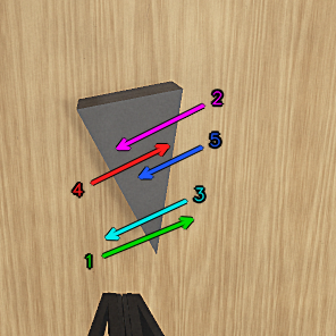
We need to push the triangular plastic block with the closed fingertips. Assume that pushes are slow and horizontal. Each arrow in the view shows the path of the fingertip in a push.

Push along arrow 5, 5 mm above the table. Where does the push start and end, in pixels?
From (201, 147) to (141, 176)

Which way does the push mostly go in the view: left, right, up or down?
left

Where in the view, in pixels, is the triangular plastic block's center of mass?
(136, 146)

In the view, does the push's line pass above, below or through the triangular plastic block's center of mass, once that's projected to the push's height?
Below it

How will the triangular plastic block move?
It slides, and turns clockwise by about 30° (seen from above).
